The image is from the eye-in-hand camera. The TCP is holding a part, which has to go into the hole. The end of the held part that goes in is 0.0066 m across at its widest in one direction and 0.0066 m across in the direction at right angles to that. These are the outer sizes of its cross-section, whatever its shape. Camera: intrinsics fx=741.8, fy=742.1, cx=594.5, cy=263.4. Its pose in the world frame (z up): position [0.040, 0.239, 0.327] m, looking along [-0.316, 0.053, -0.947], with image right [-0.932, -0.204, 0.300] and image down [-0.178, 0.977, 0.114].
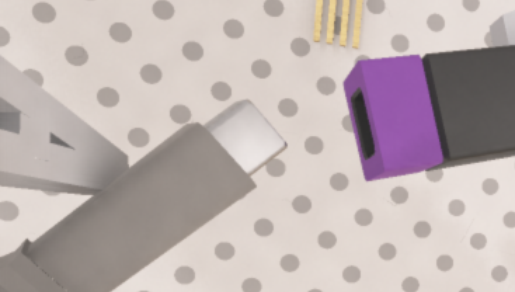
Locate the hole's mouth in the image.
(362, 124)
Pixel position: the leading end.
(263, 123)
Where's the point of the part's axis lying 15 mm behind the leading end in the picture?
(148, 208)
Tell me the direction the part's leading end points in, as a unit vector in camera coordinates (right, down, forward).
[0.65, -0.67, 0.35]
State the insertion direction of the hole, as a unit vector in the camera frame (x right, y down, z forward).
[0.87, -0.22, 0.44]
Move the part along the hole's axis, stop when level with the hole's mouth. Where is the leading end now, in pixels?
(357, 111)
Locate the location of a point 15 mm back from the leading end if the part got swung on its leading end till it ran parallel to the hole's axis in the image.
(109, 142)
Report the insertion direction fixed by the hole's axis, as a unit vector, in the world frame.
[-0.91, -0.37, -0.18]
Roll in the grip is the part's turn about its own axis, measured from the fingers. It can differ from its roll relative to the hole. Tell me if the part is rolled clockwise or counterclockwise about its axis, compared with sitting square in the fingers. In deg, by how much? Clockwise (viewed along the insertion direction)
clockwise, 10 deg
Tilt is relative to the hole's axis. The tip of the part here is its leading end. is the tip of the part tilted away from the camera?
yes
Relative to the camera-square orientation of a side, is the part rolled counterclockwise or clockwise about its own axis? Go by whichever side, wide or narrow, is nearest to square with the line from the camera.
clockwise
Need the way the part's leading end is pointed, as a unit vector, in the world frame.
[-0.60, -0.77, -0.22]
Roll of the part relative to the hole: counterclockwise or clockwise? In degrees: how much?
clockwise, 11 deg
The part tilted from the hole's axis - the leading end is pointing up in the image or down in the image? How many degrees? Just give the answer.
up, 29 deg
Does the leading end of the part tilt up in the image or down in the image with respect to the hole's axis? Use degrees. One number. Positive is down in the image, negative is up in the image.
-29
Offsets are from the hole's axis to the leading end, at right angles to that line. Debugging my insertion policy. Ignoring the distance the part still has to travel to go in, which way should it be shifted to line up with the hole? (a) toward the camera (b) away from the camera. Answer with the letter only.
a
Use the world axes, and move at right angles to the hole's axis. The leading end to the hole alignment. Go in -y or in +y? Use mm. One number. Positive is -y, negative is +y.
-1.5
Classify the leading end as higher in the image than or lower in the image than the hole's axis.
higher
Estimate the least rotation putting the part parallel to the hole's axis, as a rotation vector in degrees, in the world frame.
[4, 5, -29]
